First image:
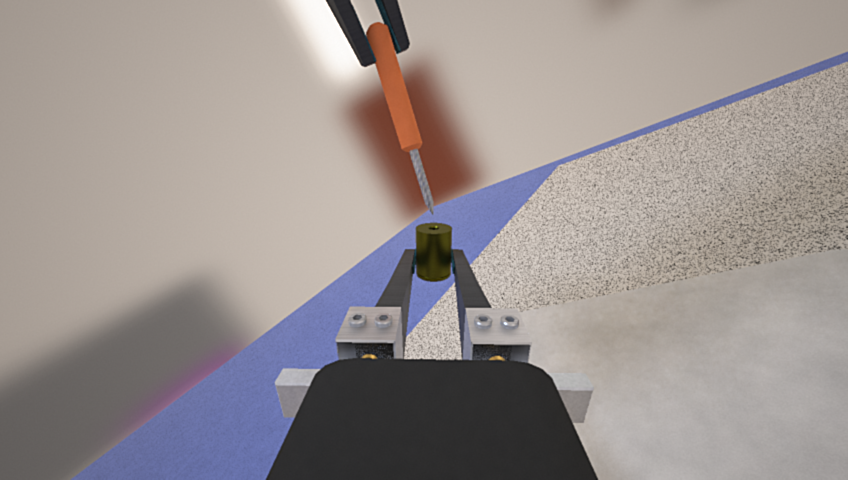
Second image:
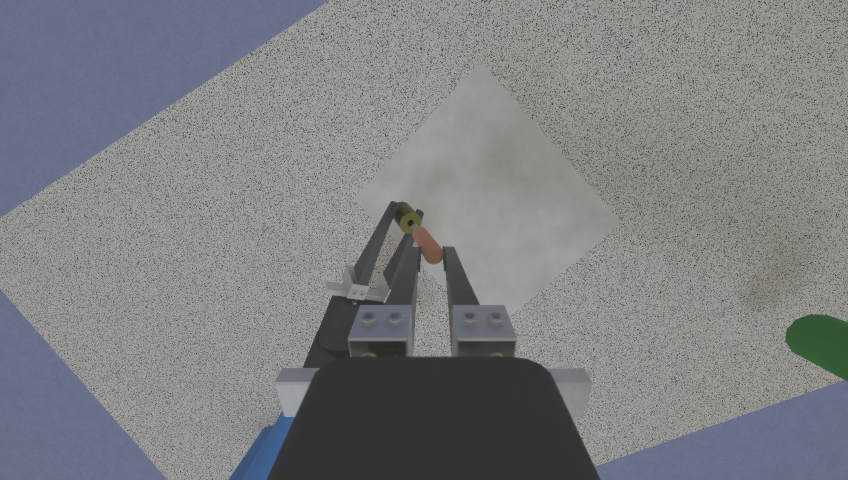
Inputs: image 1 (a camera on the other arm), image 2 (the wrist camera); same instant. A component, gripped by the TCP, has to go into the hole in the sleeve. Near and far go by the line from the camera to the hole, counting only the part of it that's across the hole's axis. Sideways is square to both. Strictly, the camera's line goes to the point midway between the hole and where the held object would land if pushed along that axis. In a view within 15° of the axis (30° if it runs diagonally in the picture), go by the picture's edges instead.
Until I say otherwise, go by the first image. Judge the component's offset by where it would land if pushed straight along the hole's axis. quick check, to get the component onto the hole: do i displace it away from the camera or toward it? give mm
toward the camera, 1.5 mm

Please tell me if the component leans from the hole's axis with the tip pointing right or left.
Right

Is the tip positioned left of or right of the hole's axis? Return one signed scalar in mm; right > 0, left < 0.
-0.6

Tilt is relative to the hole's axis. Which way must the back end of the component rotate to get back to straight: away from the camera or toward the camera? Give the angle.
Toward the camera, 8°
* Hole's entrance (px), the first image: [433, 227]
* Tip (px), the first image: [432, 214]
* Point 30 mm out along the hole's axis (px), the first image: [434, 173]
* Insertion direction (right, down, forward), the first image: [0.00, 0.94, 0.35]
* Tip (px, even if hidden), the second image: [413, 224]
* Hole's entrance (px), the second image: [410, 223]
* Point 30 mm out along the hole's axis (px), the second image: [423, 238]
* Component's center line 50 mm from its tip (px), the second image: [422, 237]
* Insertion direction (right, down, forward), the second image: [-0.38, -0.45, 0.81]
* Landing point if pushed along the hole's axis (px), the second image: [410, 221]
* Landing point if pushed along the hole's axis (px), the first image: [432, 227]

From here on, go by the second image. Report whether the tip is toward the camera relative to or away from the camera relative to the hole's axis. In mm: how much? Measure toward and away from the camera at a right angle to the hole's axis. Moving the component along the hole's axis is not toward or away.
Toward, 1.3 mm

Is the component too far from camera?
No

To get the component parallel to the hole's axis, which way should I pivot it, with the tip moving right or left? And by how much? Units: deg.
Left, 1°

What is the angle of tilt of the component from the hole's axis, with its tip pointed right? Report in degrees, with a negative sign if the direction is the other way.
1
